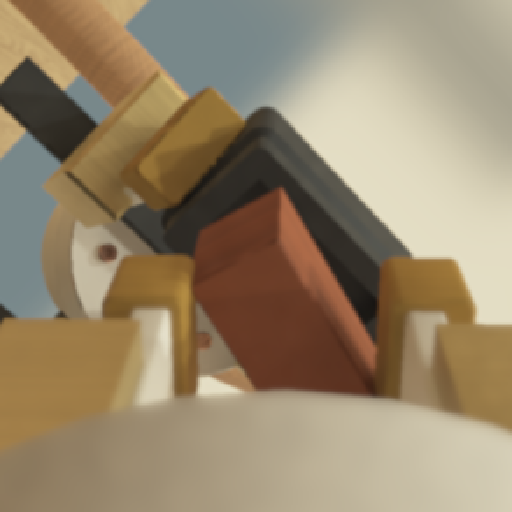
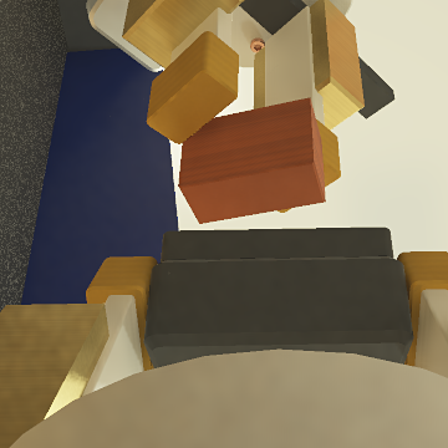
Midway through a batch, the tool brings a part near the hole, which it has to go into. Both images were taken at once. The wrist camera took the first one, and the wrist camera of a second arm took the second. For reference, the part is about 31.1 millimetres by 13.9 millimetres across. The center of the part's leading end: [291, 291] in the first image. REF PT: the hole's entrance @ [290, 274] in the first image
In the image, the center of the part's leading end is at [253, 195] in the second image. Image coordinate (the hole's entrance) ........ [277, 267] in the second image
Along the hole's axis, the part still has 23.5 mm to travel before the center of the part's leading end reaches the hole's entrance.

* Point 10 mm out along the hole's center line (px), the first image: [289, 298]
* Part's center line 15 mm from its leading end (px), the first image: [291, 335]
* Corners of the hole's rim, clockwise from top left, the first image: [193, 239], [259, 178], [386, 308], [319, 361]
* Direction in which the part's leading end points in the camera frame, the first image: [0.06, -0.44, 0.90]
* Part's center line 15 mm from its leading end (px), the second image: [253, 148]
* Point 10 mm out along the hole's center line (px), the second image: [276, 227]
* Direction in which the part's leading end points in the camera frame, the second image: [0.01, 0.84, -0.54]
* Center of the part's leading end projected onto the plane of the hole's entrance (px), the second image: [252, 282]
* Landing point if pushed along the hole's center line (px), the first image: [294, 234]
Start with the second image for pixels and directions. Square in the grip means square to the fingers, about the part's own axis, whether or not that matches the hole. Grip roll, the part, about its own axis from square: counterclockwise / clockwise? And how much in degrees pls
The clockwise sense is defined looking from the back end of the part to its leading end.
30 degrees counterclockwise
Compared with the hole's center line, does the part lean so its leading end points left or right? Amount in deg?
0 degrees
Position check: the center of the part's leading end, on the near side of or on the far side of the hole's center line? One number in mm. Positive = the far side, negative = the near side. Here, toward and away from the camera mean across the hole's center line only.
6
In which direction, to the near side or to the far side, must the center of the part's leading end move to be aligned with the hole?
Near side
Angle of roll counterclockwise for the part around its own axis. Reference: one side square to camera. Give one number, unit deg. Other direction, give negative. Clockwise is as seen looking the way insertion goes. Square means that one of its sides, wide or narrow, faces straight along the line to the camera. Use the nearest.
-17
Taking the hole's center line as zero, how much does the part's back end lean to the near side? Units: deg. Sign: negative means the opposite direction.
-1
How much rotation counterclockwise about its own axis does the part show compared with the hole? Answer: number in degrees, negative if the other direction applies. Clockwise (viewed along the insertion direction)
-14
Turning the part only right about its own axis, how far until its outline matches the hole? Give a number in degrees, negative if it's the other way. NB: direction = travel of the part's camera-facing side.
14
